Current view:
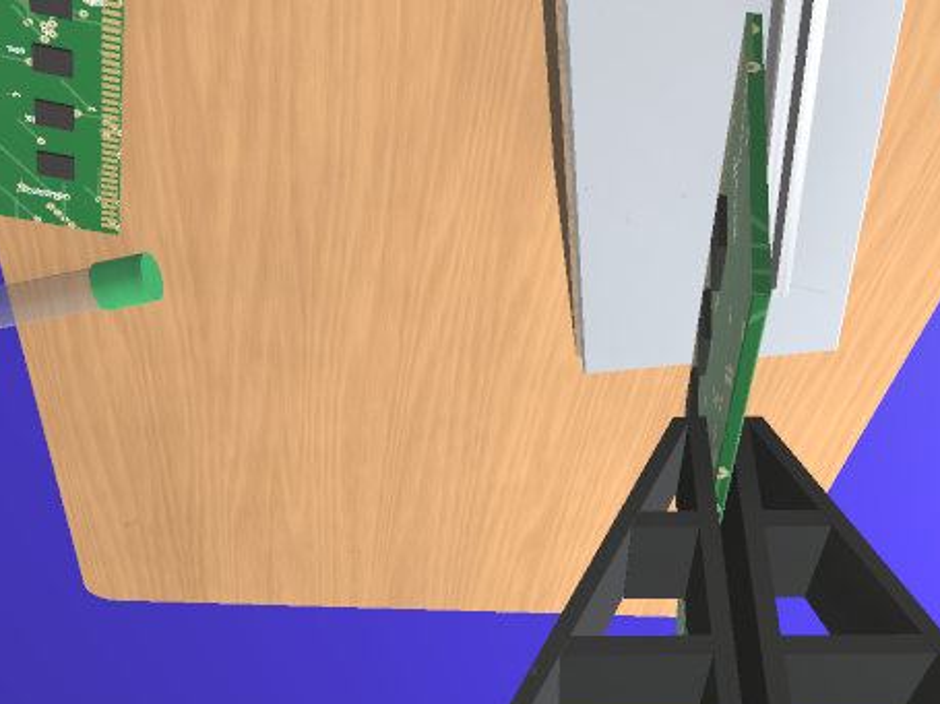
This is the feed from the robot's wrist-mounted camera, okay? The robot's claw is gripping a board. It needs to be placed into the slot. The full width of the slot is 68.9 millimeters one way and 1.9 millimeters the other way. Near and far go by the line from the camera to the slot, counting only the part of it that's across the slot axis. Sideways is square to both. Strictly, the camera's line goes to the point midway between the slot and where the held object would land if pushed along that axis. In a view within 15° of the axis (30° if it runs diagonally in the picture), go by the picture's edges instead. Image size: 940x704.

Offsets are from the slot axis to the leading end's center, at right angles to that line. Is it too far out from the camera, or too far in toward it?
Too far in toward the camera, 22 mm.
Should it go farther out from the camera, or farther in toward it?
Farther out from the camera, 22 mm.
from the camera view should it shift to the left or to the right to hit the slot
to the right
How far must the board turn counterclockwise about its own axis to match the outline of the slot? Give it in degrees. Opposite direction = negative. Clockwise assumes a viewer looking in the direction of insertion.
3.6
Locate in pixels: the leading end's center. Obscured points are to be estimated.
[714, 259]
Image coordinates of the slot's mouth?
[790, 132]
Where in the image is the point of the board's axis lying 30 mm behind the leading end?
[713, 447]
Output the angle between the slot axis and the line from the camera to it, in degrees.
39.0°
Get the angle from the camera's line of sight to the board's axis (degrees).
43.4°
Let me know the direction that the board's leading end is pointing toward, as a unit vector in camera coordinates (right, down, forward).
[0.10, -0.82, 0.57]
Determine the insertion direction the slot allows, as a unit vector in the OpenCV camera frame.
[-0.06, -0.80, 0.60]
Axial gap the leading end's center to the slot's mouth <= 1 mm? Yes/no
No
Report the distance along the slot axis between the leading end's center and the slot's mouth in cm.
4.6 cm
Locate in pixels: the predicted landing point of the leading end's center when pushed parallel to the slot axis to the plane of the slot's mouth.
[665, 50]
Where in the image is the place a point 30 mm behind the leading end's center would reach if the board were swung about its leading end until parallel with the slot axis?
[756, 443]
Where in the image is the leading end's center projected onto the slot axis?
[856, 338]
